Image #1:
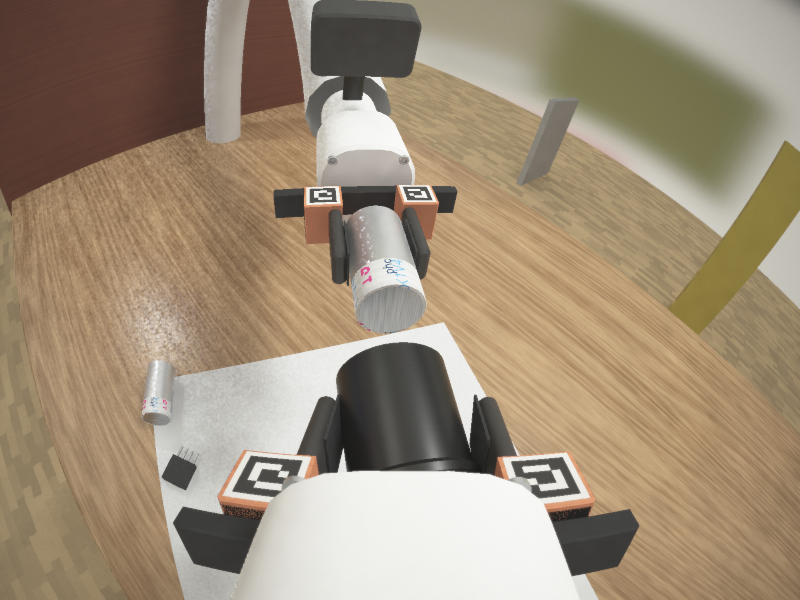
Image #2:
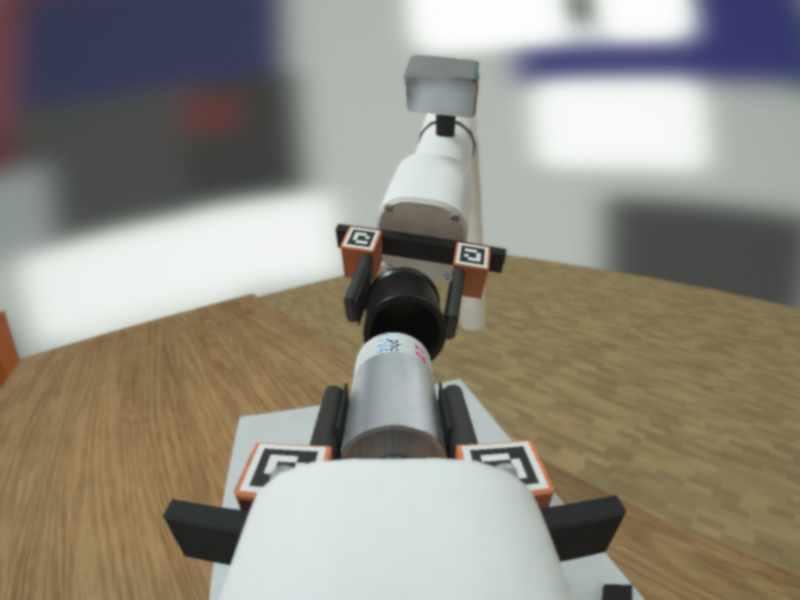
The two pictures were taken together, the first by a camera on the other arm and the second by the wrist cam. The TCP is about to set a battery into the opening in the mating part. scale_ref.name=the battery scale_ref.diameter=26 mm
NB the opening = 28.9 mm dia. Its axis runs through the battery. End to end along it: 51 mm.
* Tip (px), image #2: (393, 366)
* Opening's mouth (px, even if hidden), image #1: (390, 374)
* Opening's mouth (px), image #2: (405, 334)
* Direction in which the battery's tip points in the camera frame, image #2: [-0.02, -0.34, 0.94]
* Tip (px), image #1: (391, 311)
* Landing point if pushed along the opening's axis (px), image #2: (393, 335)
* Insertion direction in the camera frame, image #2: [-0.02, -0.32, 0.95]
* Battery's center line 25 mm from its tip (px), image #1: (381, 265)
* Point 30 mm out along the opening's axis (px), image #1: (376, 304)
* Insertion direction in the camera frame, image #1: [0.18, 0.72, -0.67]
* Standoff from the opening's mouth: 26.8 mm
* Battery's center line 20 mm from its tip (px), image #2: (393, 398)
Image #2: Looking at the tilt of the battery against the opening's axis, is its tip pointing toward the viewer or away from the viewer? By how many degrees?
1° toward
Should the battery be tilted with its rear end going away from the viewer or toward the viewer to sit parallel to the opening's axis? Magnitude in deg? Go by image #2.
1° toward
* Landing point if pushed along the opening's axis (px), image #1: (405, 373)
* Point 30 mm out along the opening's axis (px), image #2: (407, 370)
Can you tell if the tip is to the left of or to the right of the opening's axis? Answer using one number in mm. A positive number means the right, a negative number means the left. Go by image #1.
4.7
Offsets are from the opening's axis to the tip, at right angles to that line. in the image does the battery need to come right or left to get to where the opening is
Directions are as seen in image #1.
left
